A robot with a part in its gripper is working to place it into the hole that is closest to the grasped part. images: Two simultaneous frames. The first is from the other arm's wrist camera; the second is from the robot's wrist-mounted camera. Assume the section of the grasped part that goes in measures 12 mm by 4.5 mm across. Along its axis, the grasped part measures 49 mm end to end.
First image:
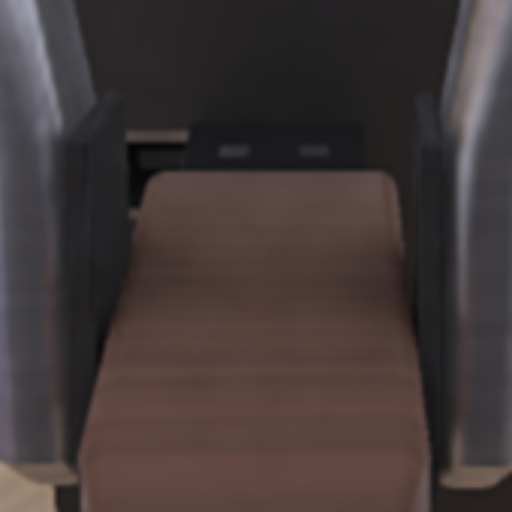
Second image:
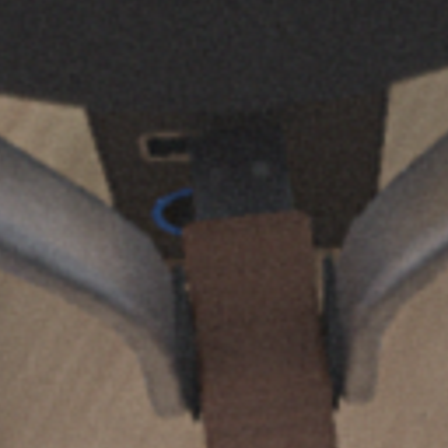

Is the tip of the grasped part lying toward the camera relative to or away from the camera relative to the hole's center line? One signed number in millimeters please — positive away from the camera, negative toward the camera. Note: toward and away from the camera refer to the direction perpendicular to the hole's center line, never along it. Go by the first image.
-3.3
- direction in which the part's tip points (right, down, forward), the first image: [-0.05, -0.40, 0.92]
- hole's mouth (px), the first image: [207, 176]
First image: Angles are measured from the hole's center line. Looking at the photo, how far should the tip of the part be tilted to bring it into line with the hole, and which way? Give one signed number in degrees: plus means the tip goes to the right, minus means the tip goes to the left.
3°
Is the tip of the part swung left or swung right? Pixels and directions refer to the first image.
It's swung left.
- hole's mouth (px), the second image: [196, 144]
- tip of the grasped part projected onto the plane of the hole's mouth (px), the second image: [234, 133]
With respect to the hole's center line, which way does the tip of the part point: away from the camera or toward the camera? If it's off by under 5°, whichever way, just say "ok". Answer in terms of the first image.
ok
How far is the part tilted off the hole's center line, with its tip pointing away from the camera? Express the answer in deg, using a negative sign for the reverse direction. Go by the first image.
-1
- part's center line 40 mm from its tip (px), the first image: [258, 463]
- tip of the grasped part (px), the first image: [276, 151]
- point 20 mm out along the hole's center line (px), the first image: [170, 294]
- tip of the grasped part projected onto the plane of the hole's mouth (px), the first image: [277, 148]
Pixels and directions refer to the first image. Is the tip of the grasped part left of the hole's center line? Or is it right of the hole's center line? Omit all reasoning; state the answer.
right
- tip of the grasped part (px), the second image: [235, 138]
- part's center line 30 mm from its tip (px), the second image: [262, 366]
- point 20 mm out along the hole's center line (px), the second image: [205, 291]
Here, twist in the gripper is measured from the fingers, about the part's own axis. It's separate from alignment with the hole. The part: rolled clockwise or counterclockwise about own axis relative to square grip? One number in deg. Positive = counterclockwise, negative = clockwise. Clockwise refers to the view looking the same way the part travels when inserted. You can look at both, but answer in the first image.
0
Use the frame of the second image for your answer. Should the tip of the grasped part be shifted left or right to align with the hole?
left
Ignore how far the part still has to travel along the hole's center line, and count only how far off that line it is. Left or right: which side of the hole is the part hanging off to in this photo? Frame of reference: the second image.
right
